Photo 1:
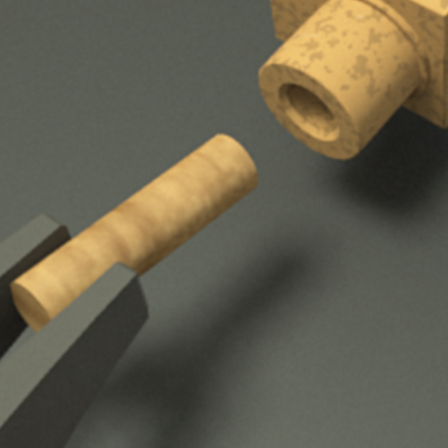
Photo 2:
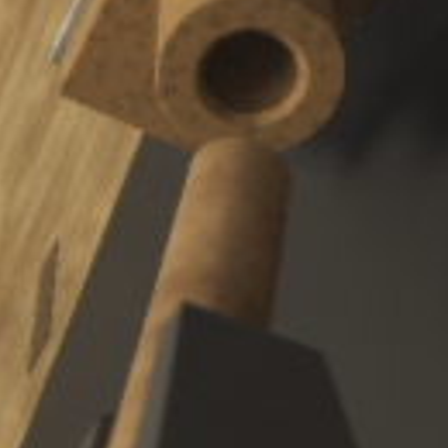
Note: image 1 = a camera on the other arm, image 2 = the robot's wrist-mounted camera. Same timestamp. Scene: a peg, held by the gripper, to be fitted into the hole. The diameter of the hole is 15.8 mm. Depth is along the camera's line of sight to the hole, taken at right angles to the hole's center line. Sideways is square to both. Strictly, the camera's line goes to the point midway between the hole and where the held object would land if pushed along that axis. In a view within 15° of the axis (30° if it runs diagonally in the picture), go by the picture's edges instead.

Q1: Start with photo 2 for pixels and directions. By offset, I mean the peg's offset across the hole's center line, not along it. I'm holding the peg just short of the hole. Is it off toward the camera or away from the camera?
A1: It's off away from the camera.

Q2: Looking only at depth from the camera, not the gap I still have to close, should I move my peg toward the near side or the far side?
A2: Toward the near side.

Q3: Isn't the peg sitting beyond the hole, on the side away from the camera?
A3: Yes

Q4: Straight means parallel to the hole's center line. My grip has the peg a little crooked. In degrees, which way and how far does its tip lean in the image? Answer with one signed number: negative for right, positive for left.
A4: -9.8°

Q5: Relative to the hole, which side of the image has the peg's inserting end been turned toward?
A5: Right

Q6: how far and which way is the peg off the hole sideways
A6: 3 mm left

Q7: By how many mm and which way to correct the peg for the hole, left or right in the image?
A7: 3 mm right

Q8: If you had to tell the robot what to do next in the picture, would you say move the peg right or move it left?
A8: I'd say move it right.
